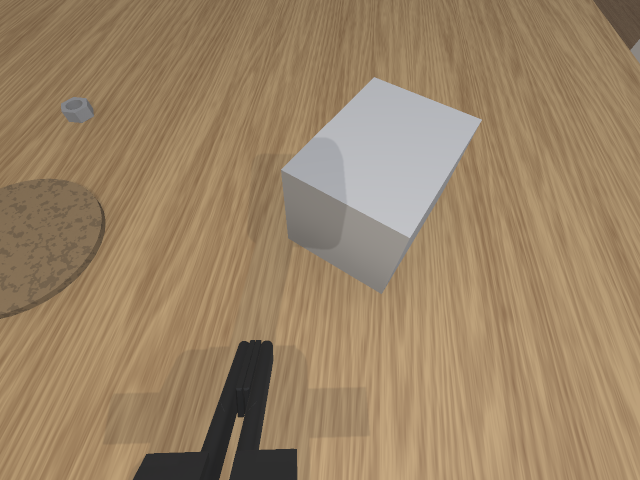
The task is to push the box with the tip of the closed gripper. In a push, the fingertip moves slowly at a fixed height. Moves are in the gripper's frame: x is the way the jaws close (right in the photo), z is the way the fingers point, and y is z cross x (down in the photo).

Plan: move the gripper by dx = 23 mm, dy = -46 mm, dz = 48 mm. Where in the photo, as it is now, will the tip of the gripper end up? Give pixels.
(311, 215)

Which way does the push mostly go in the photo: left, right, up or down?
up

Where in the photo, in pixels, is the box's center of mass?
(377, 183)

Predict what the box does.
It slides, and turns clockwise by about 10° (seen from above).
